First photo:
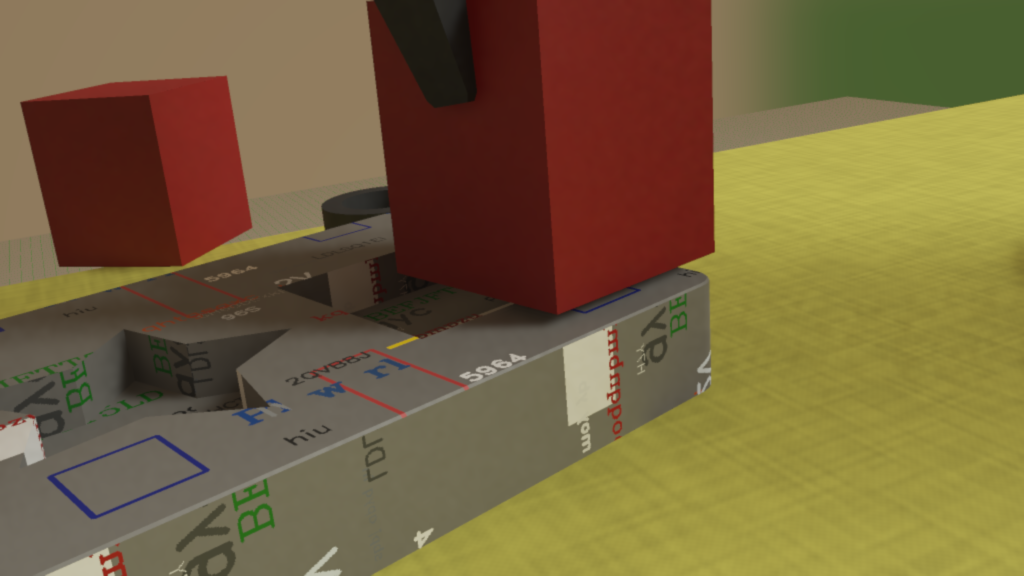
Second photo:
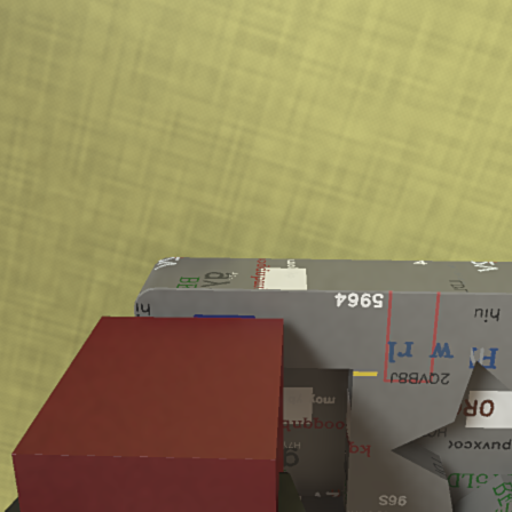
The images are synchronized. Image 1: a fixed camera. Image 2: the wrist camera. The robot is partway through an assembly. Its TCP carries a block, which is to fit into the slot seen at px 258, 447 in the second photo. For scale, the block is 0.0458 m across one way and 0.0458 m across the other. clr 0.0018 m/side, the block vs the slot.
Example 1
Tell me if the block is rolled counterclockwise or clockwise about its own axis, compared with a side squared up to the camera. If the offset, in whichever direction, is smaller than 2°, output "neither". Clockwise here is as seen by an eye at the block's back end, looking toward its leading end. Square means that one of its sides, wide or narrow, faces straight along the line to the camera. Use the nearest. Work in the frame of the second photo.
counterclockwise
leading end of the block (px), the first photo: [554, 262]
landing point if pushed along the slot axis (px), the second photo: [196, 393]
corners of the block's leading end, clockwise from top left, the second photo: [101, 316], [283, 318], [283, 471], [116, 467]
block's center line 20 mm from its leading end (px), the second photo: [182, 444]
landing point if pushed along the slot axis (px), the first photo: [555, 270]
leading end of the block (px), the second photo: [196, 396]
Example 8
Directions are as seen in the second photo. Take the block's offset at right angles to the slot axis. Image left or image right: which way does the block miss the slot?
Image left
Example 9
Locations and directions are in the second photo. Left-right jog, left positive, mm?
-18 mm
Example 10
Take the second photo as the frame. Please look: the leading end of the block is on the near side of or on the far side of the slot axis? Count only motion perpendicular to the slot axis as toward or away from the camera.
near side
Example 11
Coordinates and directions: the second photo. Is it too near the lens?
Yes
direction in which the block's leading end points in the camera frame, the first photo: [0.08, 0.95, 0.30]
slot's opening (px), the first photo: [443, 276]
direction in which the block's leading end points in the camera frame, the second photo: [0.04, -0.31, 0.95]
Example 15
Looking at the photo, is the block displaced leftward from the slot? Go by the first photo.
No
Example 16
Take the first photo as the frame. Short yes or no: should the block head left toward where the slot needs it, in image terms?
Yes
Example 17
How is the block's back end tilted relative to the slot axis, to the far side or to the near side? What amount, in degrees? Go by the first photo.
1° to the far side
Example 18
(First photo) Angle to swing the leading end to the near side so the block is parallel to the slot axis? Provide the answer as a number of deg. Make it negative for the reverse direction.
-1
